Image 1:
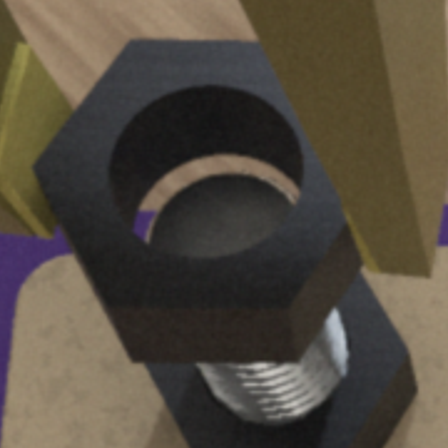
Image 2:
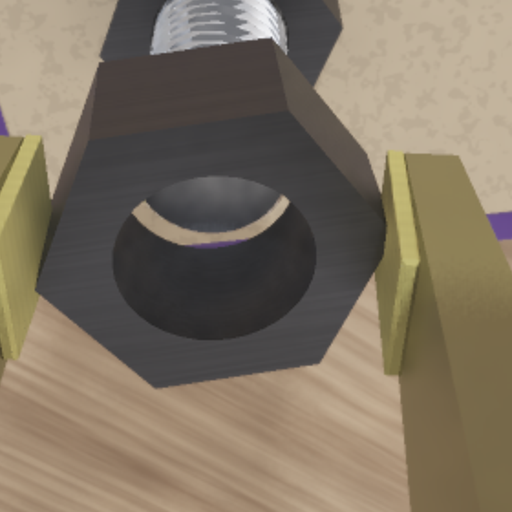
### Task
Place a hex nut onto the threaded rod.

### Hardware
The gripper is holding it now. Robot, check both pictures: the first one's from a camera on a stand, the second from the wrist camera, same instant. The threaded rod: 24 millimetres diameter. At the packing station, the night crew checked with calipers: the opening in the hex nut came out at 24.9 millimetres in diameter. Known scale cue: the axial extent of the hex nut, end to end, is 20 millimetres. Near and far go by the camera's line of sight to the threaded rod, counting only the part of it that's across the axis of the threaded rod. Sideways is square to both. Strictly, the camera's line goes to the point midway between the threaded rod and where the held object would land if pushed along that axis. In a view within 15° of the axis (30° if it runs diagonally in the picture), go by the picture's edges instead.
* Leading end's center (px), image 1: (223, 234)
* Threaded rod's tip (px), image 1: (225, 241)
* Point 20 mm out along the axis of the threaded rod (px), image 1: (198, 177)
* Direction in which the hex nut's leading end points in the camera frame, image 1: [-0.07, 0.39, 0.92]
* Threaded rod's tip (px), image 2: (210, 170)
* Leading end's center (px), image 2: (209, 175)
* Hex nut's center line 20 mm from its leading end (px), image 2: (215, 261)
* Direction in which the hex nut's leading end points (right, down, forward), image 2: [-0.09, -0.58, 0.81]
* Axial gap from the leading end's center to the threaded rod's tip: 1.9 mm
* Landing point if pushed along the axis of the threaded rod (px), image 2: (209, 168)
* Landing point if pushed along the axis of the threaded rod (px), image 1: (225, 240)
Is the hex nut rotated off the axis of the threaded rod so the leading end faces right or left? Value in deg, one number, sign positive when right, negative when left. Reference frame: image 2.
-5
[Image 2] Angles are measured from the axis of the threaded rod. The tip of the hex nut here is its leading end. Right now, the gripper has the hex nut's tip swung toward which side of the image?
Left
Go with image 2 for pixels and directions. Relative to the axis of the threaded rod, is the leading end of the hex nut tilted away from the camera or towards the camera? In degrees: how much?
Away, 1°
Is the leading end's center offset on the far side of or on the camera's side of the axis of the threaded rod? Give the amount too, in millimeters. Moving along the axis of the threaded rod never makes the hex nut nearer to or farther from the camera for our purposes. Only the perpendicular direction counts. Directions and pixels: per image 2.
Camera's side, 0.2 mm
